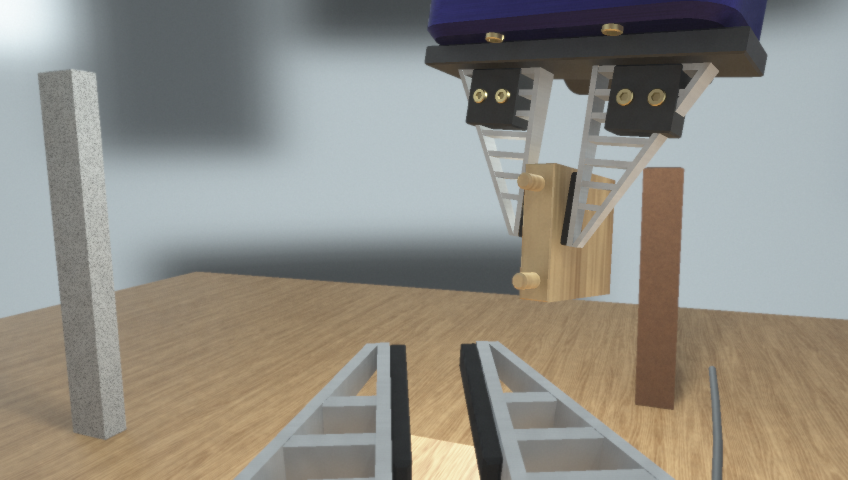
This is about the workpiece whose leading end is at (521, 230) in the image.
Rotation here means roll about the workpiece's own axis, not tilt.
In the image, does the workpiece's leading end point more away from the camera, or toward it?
Toward
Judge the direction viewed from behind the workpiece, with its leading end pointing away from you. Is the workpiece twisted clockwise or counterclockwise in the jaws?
Clockwise
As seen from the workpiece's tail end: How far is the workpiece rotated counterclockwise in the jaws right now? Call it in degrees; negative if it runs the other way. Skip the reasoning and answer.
-7
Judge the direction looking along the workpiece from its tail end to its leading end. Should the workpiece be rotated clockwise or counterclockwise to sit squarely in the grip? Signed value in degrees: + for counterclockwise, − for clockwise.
+7
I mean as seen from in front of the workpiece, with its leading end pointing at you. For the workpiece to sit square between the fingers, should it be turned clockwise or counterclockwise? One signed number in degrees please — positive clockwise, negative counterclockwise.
+7
